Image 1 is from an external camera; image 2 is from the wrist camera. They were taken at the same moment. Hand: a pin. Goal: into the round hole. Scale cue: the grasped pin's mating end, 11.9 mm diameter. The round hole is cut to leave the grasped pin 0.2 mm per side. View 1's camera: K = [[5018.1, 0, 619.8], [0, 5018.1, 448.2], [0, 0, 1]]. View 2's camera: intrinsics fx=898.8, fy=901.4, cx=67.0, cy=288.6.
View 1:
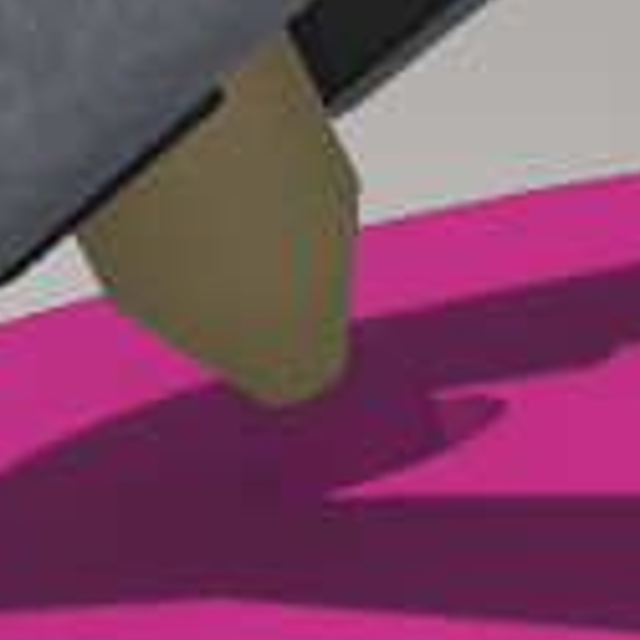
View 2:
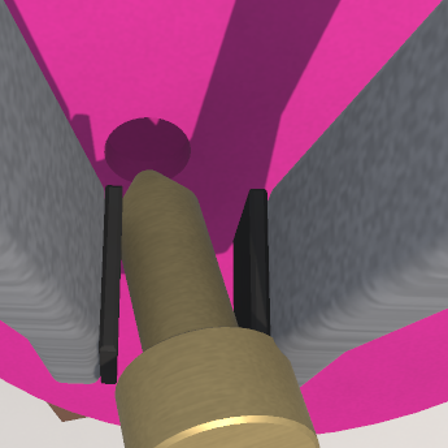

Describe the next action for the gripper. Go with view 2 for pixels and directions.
Swing the pin's tail end 11 deg left, pivoting on its tip. Shift the pin 2 mm to the near side. Then push it straight in.
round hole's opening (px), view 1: [370, 447]
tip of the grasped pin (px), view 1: [304, 381]
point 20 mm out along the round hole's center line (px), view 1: [224, 4]
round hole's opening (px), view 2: [147, 151]
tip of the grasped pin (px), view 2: [147, 180]
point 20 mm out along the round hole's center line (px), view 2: [146, 255]
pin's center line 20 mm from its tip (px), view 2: [175, 286]
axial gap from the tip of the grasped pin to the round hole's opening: 3 mm
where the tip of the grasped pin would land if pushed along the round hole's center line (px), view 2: [147, 165]
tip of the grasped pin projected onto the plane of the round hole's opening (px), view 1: [327, 452]

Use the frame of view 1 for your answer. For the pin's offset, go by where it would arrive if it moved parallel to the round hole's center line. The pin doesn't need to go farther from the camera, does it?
No, it doesn't.

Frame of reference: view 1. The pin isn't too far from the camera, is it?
Yes, it is.
